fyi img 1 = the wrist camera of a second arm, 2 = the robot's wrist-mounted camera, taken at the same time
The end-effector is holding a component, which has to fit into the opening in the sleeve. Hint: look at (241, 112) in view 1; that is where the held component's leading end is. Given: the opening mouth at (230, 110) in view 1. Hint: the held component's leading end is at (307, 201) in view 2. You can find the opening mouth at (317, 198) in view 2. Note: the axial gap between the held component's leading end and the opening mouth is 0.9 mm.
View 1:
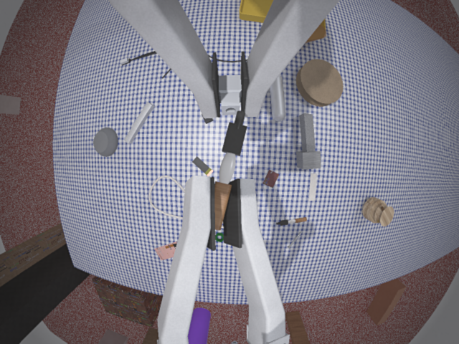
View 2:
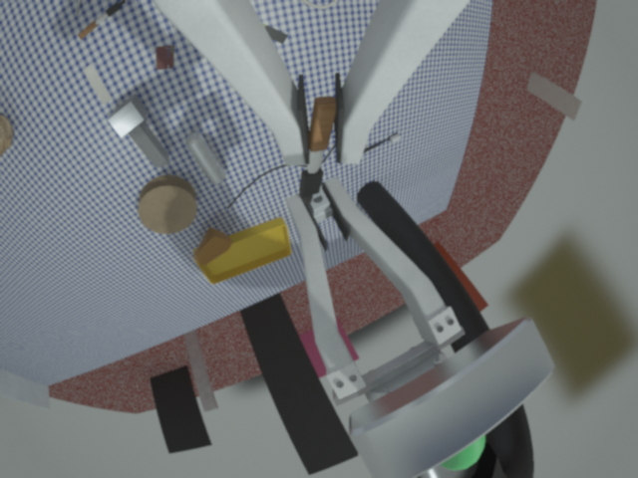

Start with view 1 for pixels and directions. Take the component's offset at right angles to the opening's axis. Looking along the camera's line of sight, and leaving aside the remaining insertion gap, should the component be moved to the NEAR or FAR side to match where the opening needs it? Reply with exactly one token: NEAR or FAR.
NEAR
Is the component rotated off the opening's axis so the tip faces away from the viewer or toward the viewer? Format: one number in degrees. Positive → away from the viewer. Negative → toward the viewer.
-8.1
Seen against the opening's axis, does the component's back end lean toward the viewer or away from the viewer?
Away
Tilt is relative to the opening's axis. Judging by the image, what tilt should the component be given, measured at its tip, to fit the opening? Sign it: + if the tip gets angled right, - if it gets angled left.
-15.7°
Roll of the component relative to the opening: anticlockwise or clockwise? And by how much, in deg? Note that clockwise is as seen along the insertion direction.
Unclear from this view: somewhere between 13.0 deg clockwise and 16.0 deg anticlockwise. A closer look or another angle would help.
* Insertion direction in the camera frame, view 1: [-0.02, -0.97, 0.23]
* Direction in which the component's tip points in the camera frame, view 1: [0.24, -0.97, 0.07]
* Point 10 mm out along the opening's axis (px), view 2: (317, 191)
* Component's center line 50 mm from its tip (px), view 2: (319, 136)
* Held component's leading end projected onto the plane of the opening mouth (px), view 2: (307, 201)
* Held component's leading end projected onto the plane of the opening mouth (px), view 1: (241, 111)
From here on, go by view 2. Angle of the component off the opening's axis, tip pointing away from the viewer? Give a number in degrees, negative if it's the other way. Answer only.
-13.0
